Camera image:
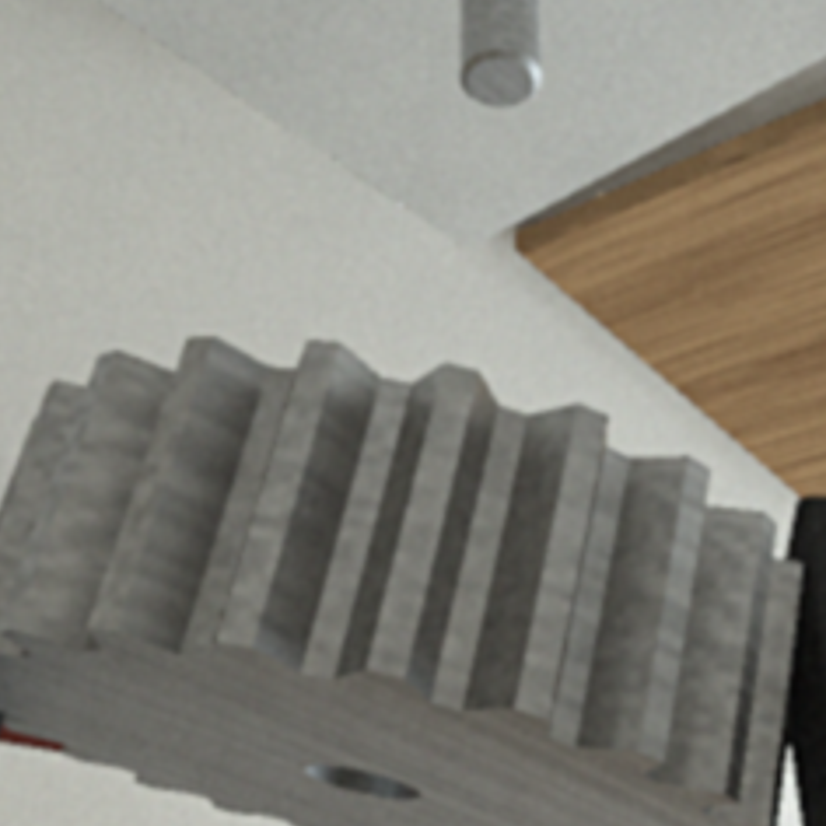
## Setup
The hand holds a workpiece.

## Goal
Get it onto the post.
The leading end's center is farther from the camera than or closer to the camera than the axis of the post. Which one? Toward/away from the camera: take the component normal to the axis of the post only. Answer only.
farther
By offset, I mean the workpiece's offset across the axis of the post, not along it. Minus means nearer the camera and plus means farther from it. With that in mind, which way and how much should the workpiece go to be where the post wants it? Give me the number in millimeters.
-2.6 mm
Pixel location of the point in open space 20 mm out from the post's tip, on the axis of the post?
(504,326)
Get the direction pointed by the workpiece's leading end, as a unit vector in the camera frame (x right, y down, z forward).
[0.19, -0.91, 0.37]
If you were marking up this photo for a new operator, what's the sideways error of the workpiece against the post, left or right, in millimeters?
Left, 5.3 mm
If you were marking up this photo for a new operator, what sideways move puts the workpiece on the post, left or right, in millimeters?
Right, 5.3 mm
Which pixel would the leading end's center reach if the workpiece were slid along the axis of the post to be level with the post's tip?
(426,107)
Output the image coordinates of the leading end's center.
(421,549)
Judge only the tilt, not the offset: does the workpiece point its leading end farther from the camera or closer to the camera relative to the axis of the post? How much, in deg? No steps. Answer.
closer, 1°
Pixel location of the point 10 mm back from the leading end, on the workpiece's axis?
(383,702)
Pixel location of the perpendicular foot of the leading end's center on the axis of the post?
(507,532)
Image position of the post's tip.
(500,83)
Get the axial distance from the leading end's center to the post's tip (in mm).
34.6 mm
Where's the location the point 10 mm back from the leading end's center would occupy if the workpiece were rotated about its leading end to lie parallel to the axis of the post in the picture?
(419,705)
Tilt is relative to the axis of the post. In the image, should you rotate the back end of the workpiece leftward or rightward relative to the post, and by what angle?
Rightward, 12°
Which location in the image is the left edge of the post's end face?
(466,83)
